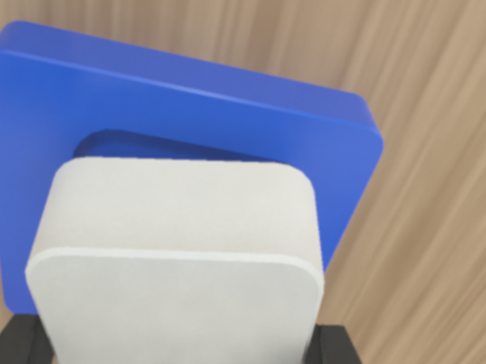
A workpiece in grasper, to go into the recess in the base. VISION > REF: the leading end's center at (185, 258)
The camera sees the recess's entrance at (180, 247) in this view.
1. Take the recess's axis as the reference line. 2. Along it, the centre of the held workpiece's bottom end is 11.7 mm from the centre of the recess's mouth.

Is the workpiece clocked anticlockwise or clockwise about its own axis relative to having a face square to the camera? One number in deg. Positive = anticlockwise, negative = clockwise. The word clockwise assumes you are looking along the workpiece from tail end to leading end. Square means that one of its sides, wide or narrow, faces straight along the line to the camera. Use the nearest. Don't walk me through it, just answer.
5
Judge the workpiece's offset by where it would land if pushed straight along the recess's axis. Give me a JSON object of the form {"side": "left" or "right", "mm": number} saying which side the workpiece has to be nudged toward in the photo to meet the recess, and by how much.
{"side": "left", "mm": 1.1}
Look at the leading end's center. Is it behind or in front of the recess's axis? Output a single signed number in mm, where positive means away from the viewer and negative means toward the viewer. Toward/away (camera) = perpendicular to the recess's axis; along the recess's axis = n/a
-6.4
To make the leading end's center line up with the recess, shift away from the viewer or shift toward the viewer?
away
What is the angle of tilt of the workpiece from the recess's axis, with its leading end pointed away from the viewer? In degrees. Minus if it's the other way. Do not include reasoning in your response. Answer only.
-6
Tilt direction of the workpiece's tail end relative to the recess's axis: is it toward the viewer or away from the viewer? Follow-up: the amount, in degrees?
away, 6°
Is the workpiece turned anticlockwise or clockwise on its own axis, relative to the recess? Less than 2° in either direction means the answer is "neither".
anticlockwise
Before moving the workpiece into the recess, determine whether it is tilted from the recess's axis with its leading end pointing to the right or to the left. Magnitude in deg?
right, 3°
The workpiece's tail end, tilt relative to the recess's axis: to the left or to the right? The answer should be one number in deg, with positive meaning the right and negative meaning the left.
-3
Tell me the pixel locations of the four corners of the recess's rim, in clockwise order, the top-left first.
(71, 120), (322, 168), (255, 335), (68, 309)
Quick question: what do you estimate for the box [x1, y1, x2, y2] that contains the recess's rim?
[68, 120, 322, 335]
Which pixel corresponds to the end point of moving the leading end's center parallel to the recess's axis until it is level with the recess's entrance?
(186, 221)
